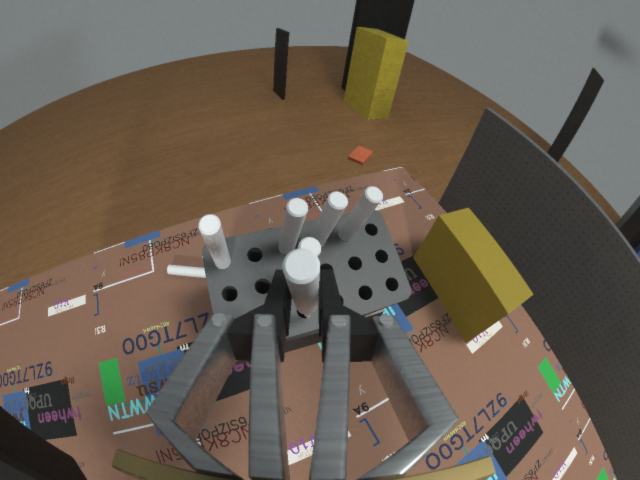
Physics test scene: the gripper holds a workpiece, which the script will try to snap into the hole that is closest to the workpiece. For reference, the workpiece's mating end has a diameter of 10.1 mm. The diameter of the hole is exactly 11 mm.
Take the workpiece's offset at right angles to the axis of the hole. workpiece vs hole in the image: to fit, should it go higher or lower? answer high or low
high
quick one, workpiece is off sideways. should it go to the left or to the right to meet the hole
to the left
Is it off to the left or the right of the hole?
right
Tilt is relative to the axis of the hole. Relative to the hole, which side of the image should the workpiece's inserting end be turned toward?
Left
